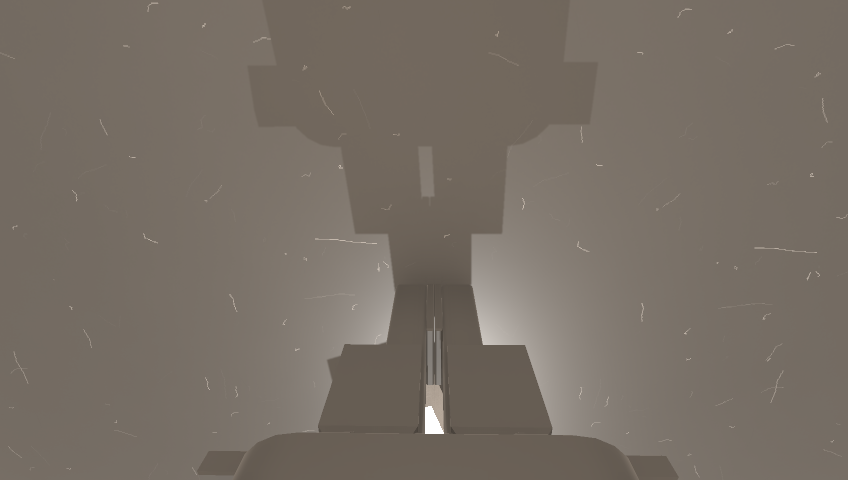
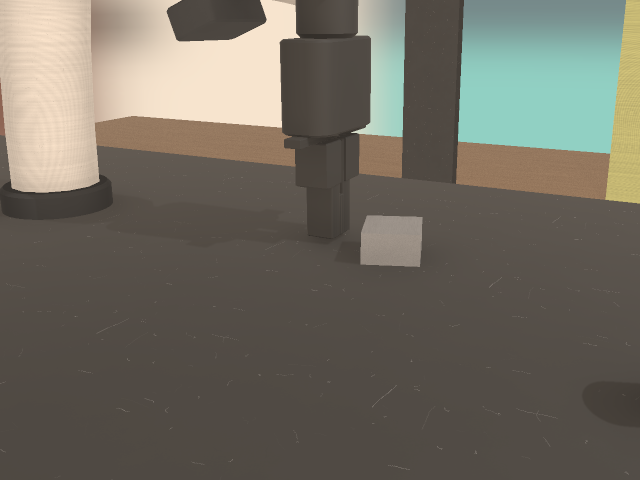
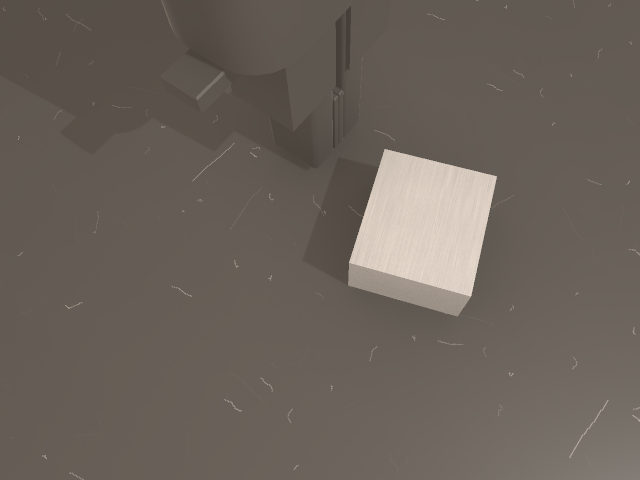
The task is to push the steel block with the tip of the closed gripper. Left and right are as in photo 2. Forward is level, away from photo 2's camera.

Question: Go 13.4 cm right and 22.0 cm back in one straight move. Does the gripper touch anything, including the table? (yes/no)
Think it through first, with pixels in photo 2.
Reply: Path of the gripper's tip: (328, 232) to (637, 372)
Height above the table: 0.4 cm to 0.4 cm
After 2.4 cm, a finger hits the steel block at (367, 237).
Answer: yes
